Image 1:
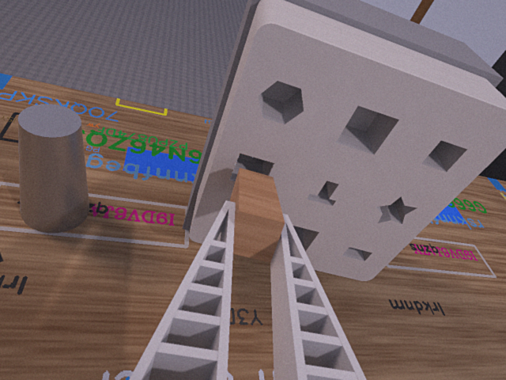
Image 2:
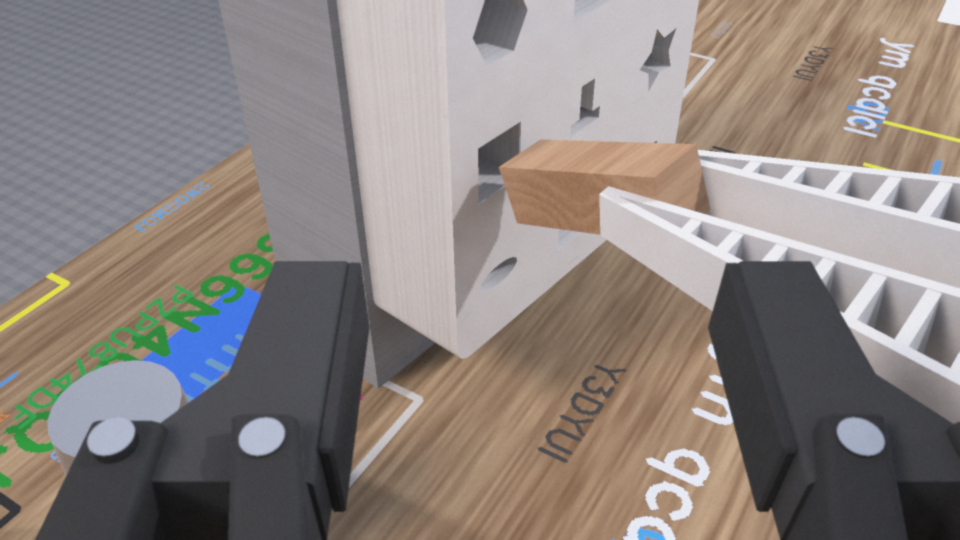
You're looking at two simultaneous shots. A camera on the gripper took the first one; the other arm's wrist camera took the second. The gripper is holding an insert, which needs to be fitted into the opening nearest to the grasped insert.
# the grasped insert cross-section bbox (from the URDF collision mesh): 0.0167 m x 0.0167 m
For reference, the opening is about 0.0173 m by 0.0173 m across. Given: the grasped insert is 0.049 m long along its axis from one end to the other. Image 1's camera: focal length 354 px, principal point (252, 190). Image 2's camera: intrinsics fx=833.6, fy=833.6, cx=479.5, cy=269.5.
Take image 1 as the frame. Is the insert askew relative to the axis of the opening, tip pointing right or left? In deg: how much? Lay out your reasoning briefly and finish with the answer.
Tip at (251, 188)
30 mm back along its center line: (253, 214)
If it were straight, that would be at (248, 236)
The difference has a component of 3.3 px right
At about 2.44 px/mm, that's 3.3 / 2.44 = 1.4 mm
Its rear end leans asin(1.4 / 30) = 3° that way, so its tip points left
=> 3° left
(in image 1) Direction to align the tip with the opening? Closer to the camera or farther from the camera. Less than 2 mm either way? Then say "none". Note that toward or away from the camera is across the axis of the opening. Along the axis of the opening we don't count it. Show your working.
Image 1: tip at (251, 188), opening at (251, 171)
Image 2: tip at (528, 181), opening at (499, 163)
Let g be the gap along the axis, d the offset away from image 1's camera, and s the offset to the right in image 1
s ≈ 0.4 mm
In image 1 it looks 7.9 mm out along the axis: 0.64 g + 0.77 d = 7.9
In image 2 it looks 9.0 mm out along the axis: 0.85 g + 0.44 d + 0.29 s = 9.0
Solving: g = 9.0 mm, d = 2.8 mm
=> Closer
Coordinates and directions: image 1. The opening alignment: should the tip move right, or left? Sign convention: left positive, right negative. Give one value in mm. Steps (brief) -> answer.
Tip at (251, 188), opening at (251, 171)
Gap along the axis ≈ 9.1 mm
Pushed straight in, it lands at (252, 176)
Its miss has a component of 0.9 px right
Scale that way ≈ 2.01 px/mm
Offset = 0.9 / 2.01 = 0.4 mm
=> +0.4
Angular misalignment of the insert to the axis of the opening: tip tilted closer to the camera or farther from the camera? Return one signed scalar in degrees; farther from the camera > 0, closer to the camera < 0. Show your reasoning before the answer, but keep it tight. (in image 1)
If it were straight, the insert would be seen about 42° from end-on
It's seen about 21° from end-on
Its rear end leans 42 - 21 = 21° closer to the camera, so its tip points farther from the camera
=> +21
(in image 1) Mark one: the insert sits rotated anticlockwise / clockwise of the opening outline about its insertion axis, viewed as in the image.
anticlockwise
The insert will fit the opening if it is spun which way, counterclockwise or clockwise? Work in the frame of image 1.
clockwise
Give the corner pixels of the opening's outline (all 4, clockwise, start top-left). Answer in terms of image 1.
(239, 153), (274, 163), (262, 188), (229, 179)
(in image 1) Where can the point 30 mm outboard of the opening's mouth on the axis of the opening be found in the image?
(248, 216)
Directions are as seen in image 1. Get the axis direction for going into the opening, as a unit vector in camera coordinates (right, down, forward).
[0.03, -0.68, 0.74]
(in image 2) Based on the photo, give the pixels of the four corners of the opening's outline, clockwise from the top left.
(478, 149), (520, 122), (519, 175), (479, 203)
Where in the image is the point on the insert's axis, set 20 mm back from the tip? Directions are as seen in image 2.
(585, 185)
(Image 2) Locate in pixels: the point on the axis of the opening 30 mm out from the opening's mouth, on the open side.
(591, 205)
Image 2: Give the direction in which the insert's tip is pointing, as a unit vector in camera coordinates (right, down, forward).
[-0.66, -0.14, 0.74]
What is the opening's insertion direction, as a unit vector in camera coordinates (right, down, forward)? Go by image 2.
[-0.76, -0.42, 0.50]
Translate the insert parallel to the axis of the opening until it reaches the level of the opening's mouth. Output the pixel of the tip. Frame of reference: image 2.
(502, 169)
